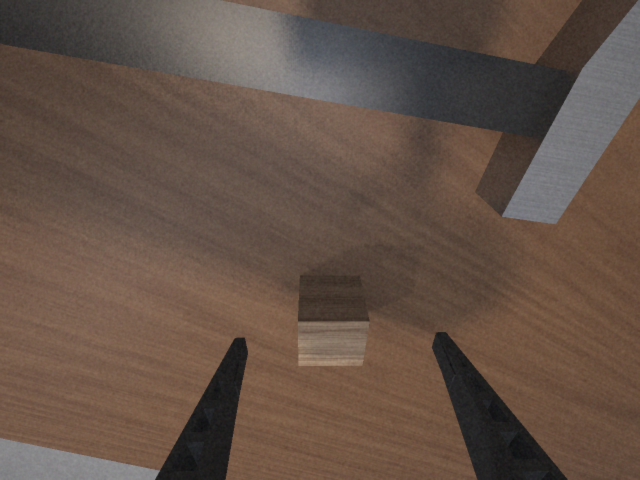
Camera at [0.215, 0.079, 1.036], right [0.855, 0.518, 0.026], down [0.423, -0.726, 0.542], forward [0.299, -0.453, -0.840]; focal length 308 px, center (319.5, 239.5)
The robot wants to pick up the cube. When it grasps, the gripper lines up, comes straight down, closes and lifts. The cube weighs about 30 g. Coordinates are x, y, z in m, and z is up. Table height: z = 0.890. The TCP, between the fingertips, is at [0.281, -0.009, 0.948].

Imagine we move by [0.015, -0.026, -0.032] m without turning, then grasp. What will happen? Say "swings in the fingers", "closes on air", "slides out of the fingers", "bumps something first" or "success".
success

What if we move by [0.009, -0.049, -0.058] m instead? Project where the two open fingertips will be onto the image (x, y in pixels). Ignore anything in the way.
[243, 319] and [364, 316]

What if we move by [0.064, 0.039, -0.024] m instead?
[404, 302] and [564, 298]

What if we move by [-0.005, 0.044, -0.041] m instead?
[289, 217] and [458, 213]
